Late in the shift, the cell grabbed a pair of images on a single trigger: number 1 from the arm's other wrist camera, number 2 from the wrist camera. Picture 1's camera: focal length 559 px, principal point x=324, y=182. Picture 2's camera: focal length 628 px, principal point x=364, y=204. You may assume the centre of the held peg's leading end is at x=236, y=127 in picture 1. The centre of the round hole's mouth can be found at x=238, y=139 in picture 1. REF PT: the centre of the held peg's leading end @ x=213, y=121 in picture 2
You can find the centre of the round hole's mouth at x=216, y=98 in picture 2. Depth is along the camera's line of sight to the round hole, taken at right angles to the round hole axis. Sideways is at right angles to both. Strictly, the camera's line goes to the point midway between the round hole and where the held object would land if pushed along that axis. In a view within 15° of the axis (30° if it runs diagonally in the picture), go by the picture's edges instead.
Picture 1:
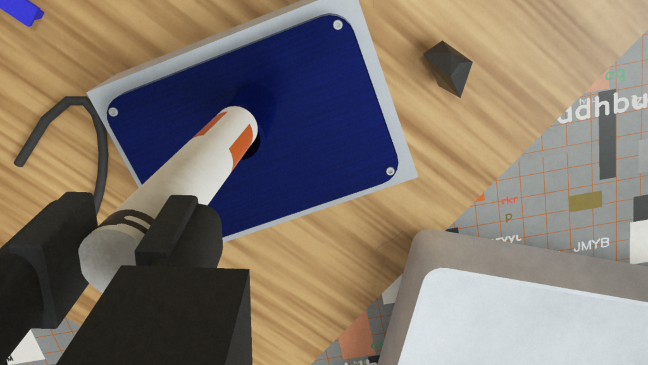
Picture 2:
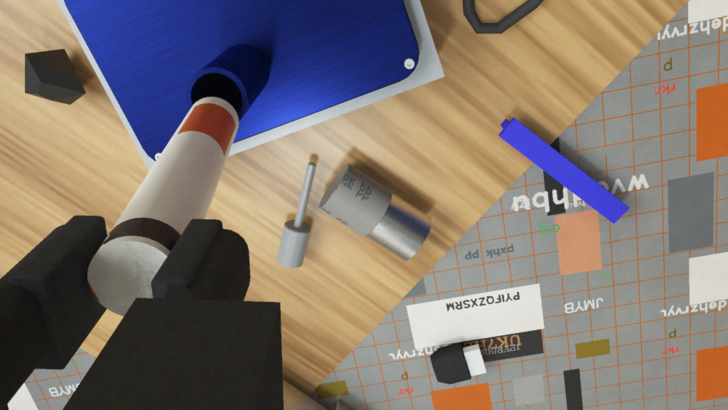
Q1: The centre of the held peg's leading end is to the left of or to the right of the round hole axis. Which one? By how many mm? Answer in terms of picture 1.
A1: 2.6 mm left

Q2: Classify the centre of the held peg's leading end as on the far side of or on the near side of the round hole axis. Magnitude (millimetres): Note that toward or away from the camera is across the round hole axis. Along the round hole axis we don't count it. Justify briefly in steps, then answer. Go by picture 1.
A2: Picture 1: tip at x=236, y=127, round hole at x=238, y=139
Picture 2: tip at x=213, y=121, round hole at x=216, y=98
Let g be the gap along the axis, d the offset away from picture 1's camera, and s the offset to the right in picture 1
s ≈ -2.6 mm
In picture 1 it looks -3.4 mm out along the axis: 0.36 g + 0.93 d + 0.02 s = -3.4
In picture 2 it looks 5.9 mm out along the axis: 0.33 g - 0.9 d + 0.29 s = 5.9
Solving: g = 5.0 mm, d = -5.5 mm
So: 5.5 mm to the near side

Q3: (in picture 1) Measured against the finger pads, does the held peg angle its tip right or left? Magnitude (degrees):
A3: 5 deg right

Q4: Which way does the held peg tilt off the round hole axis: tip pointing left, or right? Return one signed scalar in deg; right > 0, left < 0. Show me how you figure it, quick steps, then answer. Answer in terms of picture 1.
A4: Tip at x=236, y=127
50 mm back along its center line: x=191, y=178
If it were straight, that would be at x=207, y=181
The difference has a component of 15.8 px left
At about 3.62 px/mm, that's 15.8 / 3.62 = 4.4 mm
Its rear end leans asin(4.4 / 50) = 5° that way, so its tip points right
So: 5
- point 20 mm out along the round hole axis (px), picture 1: x=229, y=157
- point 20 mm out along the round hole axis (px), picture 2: x=200, y=114
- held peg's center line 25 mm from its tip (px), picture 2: x=200, y=146
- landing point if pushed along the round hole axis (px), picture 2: x=217, y=117
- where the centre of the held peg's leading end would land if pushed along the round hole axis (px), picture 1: x=238, y=123

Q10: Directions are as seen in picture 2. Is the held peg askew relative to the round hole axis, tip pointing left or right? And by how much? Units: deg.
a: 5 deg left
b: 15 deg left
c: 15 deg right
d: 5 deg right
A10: a
